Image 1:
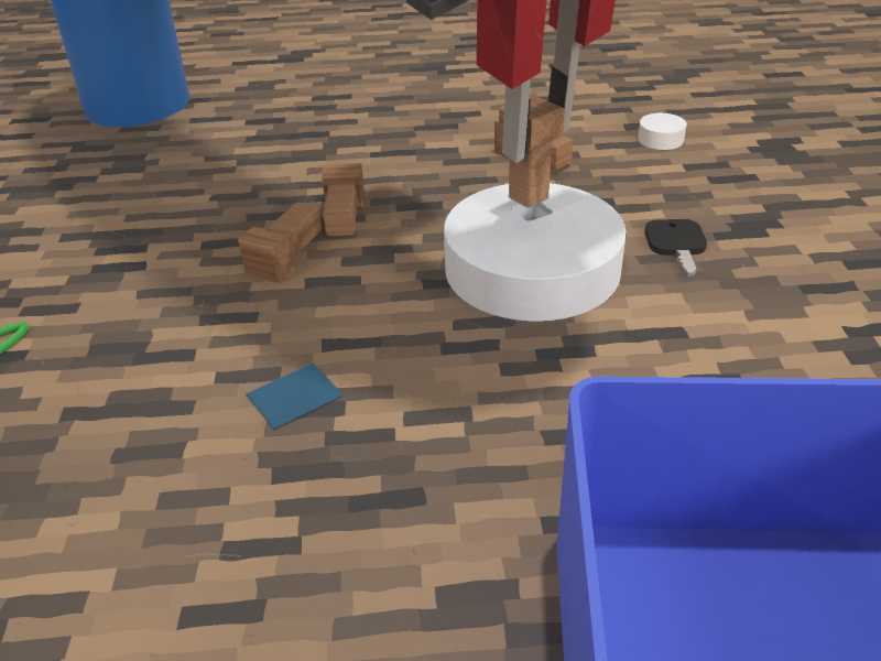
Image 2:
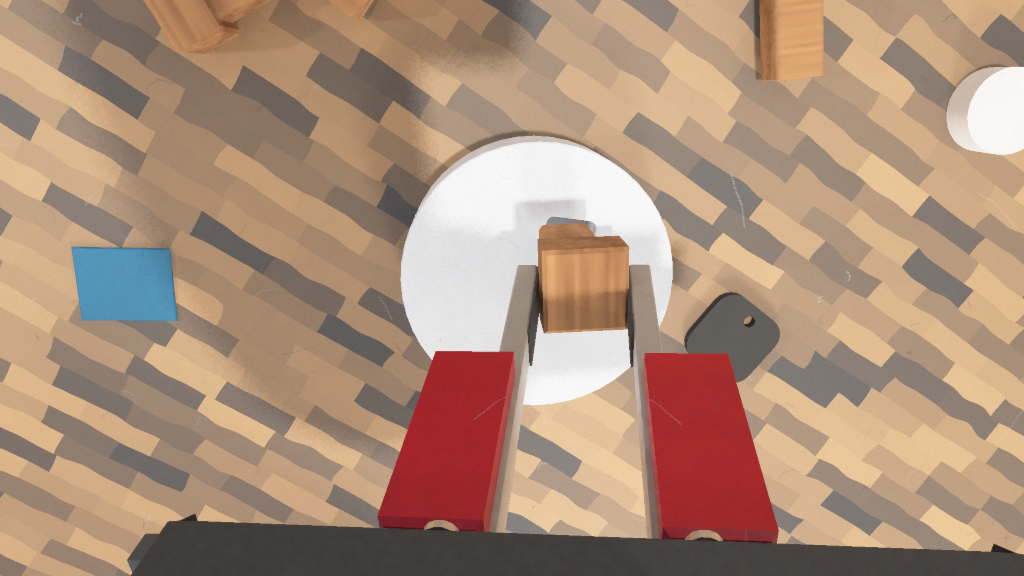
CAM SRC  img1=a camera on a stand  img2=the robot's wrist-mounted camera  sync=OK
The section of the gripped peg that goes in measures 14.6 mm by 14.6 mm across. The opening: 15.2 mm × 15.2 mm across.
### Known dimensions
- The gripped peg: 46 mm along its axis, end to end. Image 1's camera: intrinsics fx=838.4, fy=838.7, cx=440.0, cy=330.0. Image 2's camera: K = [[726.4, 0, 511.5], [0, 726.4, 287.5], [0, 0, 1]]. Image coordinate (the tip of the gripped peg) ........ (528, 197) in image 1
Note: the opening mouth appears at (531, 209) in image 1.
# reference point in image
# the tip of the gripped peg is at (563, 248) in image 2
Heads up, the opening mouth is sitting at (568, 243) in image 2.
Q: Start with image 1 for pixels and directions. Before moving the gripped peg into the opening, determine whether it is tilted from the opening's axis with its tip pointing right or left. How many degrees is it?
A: 0°

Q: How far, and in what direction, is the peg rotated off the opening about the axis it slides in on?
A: 10 degrees counterclockwise

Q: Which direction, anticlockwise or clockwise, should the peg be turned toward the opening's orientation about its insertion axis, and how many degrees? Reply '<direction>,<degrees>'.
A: clockwise,10

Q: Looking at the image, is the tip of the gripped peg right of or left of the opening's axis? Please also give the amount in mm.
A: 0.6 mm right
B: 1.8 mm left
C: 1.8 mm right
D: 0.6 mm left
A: B

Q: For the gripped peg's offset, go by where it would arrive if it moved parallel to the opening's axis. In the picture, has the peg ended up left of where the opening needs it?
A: Yes

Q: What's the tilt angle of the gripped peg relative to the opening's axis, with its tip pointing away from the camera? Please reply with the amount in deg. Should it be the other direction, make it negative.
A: 0

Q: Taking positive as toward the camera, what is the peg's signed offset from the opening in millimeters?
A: +1.4 mm

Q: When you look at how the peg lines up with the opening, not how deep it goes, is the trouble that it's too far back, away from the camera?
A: No
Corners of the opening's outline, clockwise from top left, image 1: (510, 207), (535, 198), (554, 212), (527, 221)
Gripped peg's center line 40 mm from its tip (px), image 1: (531, 118)
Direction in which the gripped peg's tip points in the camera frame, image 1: [0.03, 0.78, 0.63]
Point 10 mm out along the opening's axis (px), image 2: (572, 250)
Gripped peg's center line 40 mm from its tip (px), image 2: (583, 285)
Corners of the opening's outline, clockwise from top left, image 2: (547, 215), (596, 222), (588, 270), (540, 264)
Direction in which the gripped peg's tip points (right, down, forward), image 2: [-0.05, -0.28, 0.96]
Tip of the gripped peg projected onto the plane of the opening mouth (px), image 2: (561, 242)
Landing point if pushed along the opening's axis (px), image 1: (528, 211)
